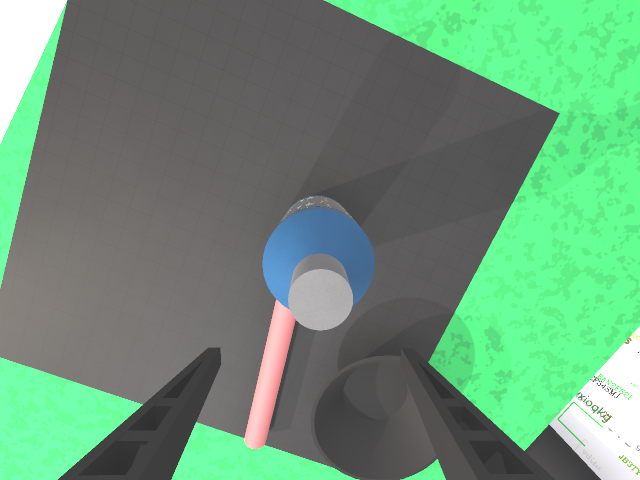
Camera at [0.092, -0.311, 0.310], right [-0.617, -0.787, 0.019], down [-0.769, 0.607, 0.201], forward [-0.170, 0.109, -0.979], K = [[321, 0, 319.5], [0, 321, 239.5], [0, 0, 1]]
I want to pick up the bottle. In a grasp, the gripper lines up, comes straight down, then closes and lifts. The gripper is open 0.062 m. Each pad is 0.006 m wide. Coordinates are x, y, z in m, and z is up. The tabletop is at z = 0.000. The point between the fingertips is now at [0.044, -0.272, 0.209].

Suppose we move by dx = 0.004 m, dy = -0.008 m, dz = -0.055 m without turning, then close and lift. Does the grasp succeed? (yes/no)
yes

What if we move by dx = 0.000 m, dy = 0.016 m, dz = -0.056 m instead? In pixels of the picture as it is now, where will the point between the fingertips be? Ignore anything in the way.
[288, 313]

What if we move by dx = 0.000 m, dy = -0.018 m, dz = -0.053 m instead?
[340, 276]
